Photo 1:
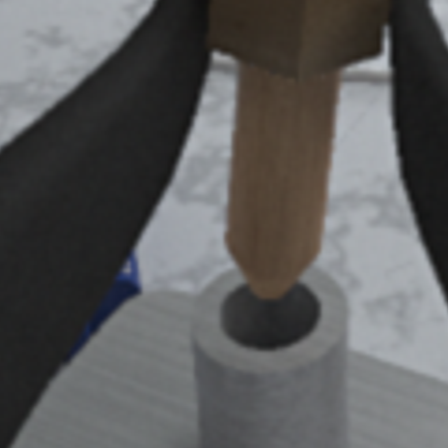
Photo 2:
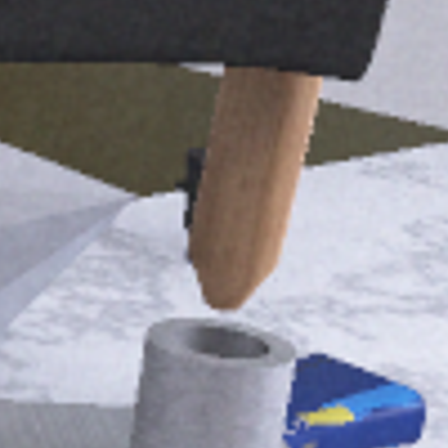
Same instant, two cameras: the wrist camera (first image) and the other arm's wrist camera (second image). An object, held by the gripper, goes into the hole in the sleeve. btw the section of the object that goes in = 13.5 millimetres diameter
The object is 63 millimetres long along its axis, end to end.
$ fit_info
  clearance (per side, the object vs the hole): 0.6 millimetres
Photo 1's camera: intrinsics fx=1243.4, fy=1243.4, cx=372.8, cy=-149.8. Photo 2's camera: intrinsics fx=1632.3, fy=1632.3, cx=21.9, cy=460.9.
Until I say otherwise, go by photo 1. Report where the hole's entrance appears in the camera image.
(270, 312)
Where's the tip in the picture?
(269, 285)
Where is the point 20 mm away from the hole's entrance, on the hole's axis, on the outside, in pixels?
(265, 197)
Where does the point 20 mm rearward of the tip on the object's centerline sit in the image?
(280, 170)
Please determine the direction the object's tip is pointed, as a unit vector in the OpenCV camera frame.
[-0.11, 0.91, 0.41]
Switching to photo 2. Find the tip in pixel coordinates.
(221, 304)
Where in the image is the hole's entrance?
(221, 341)
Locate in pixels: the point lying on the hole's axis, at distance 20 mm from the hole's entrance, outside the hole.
(243, 210)
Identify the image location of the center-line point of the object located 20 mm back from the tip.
(250, 175)
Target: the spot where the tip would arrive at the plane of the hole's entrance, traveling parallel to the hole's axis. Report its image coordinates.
(215, 343)
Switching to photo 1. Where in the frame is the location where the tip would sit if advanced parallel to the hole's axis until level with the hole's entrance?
(270, 318)
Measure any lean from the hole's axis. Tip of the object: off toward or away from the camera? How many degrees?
Away, 2°
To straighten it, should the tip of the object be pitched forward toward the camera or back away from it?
The tip should be pitched forward toward the camera.
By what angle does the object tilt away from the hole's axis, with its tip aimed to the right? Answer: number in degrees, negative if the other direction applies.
-6
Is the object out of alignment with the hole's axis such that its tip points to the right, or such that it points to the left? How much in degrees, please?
6° left
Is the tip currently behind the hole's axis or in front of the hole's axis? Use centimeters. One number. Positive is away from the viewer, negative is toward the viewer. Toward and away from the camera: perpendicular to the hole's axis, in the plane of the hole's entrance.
-0.13
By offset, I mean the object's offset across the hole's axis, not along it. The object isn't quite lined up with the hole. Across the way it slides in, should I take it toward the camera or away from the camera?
away
